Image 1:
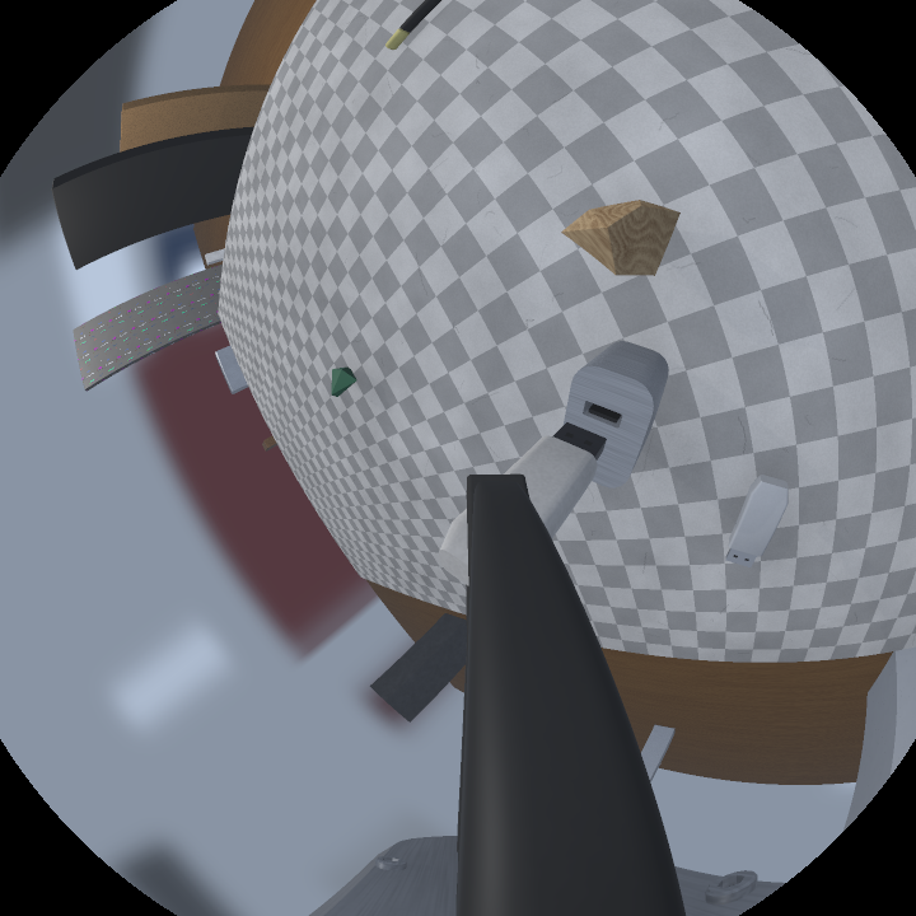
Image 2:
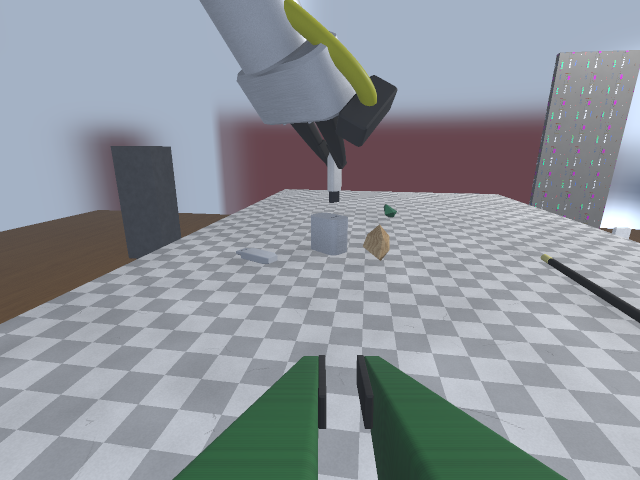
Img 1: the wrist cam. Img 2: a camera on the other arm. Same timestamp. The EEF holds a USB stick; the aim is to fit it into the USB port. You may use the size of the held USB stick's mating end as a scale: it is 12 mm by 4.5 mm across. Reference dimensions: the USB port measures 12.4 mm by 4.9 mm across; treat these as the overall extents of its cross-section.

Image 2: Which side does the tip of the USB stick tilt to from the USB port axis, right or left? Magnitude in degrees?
Right, 0.1 deg

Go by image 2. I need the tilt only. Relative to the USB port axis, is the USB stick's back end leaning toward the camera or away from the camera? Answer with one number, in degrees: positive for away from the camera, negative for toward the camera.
-0.1
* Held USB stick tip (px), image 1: (584, 436)
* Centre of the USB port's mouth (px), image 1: (602, 414)
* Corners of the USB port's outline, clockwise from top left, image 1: (585, 400), (622, 414), (618, 428), (582, 414)
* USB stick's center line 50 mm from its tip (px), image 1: (471, 566)
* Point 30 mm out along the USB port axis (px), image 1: (562, 463)
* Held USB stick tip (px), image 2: (334, 202)
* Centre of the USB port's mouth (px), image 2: (333, 216)
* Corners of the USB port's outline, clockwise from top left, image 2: (328, 217), (336, 215), (339, 216), (331, 217)
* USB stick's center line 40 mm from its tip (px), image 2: (334, 163)
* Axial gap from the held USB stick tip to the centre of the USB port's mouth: 15.6 mm
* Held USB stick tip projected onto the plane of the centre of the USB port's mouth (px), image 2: (333, 216)
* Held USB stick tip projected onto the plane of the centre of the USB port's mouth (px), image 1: (602, 414)
